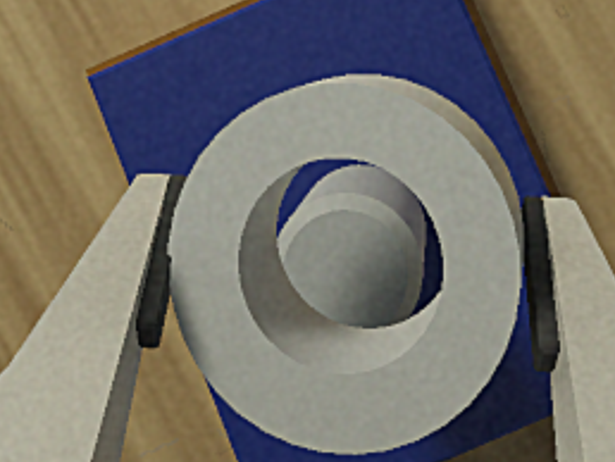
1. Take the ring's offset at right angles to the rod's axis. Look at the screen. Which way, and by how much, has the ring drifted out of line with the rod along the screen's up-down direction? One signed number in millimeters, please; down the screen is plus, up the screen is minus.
-10 mm
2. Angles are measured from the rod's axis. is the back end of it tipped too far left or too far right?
left
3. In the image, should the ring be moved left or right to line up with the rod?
Left
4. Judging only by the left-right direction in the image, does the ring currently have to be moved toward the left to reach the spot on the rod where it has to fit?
Yes
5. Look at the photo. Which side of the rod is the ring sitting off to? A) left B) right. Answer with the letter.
B
